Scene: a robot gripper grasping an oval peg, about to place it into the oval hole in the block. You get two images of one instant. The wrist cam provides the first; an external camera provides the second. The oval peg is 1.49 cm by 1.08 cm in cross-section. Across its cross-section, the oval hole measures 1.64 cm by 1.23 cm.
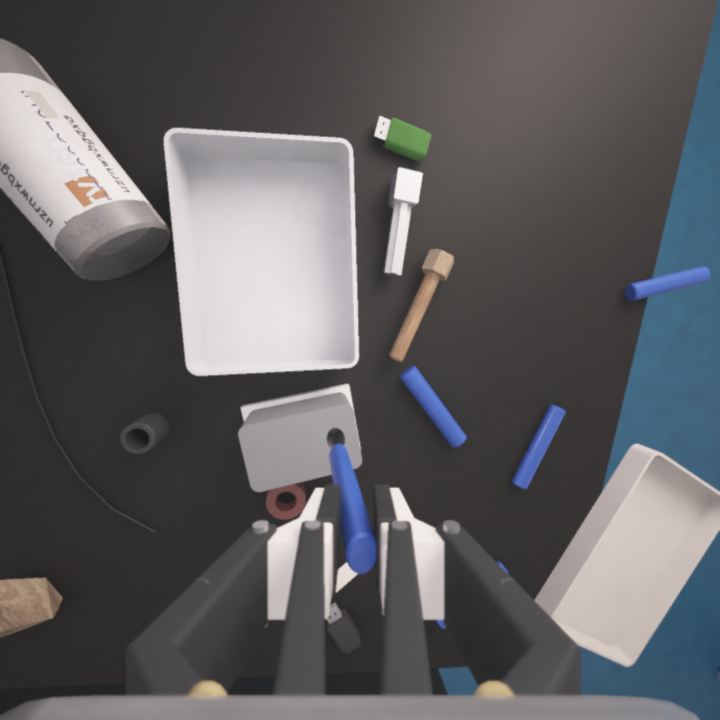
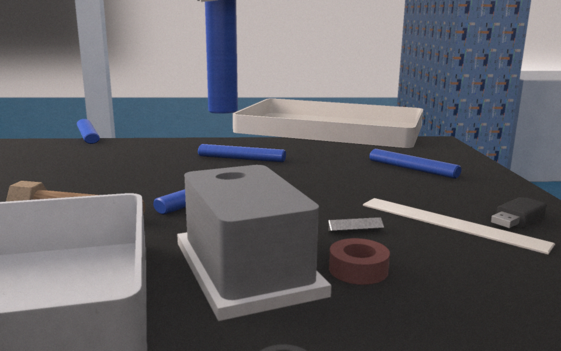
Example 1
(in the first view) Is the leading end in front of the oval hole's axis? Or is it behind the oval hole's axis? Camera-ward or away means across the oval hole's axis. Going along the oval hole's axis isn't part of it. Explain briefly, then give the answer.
The first view: leading end at (338, 455), oval hole at (335, 439)
The second view: leading end at (223, 111), oval hole at (230, 175)
Let g be the gap along the axis, d the offset away from the first view's camera, and s the offset to the right in the first view
s ≈ -0.9 mm
In the first view it looks 9.2 mm out along the axis: 0.37 g + 0.93 d = 9.2
In the second view it looks 32.2 mm out along the axis: 0.95 g + 0.1 d + 0.28 s = 32.2
Solving: g = 34.6 mm, d = -3.9 mm
Answer: in front
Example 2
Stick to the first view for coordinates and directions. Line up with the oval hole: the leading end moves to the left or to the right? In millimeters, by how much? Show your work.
Leading end at (338, 455), oval hole at (335, 439)
Gap along the axis ≈ 34.4 mm
Pushed straight in, it lands at (333, 434)
Its miss has a component of 1.3 px to the left
Scale that way ≈ 1.5 px/mm
Offset = 1.3 / 1.5 = 0.9 mm
Answer: 0.9 mm right
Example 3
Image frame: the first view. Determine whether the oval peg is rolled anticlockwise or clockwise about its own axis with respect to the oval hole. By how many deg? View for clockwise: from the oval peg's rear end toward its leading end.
11° clockwise
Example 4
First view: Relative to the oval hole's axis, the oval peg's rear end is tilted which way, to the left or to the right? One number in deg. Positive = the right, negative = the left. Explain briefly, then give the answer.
Leading end at (338, 455)
50 mm back along its center line: (350, 506)
If it were straight, that would be at (350, 506)
The difference has a component of 0.5 px to the right
At about 2.44 px/mm, that's 0.5 / 2.44 = 0.2 mm
Its rear end leans asin(0.2 / 50) = 0° that way
Answer: 0
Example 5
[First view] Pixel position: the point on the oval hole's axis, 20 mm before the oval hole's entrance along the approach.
(338, 451)
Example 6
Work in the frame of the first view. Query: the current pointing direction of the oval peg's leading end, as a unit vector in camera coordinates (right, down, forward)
[-0.17, -0.12, 0.98]
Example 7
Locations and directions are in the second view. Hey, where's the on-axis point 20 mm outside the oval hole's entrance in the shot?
(230, 138)
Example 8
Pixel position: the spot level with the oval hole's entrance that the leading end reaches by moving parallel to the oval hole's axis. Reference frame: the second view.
(224, 177)
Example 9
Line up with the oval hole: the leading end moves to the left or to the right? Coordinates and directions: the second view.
right
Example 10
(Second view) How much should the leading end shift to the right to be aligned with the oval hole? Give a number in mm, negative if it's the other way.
3.2
